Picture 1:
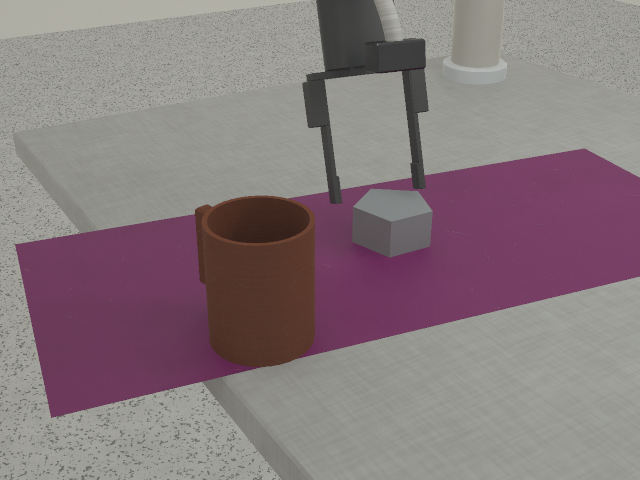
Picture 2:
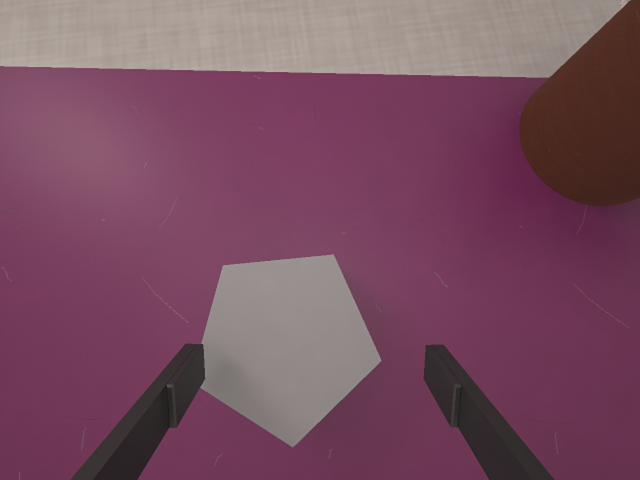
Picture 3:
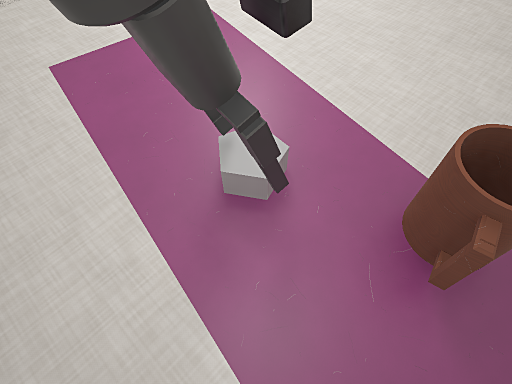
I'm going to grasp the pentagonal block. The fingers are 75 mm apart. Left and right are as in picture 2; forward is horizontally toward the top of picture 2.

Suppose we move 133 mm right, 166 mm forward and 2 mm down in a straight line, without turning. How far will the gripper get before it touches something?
About 112 mm
